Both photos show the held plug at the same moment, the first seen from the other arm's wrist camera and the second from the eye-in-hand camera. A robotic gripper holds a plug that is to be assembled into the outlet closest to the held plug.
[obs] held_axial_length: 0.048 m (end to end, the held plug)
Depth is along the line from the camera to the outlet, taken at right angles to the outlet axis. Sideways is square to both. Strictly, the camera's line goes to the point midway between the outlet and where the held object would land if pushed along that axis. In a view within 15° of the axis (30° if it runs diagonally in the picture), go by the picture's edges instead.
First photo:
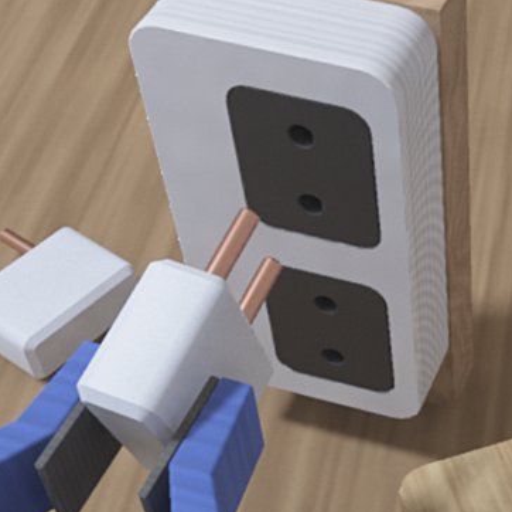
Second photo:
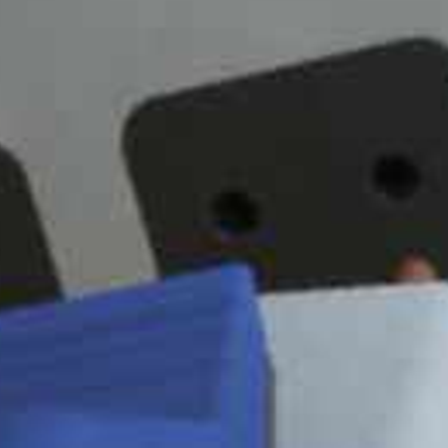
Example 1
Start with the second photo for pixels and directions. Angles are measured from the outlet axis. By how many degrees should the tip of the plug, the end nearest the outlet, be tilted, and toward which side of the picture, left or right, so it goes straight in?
16° to the left
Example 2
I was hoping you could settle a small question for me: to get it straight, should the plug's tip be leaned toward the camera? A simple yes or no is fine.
Yes
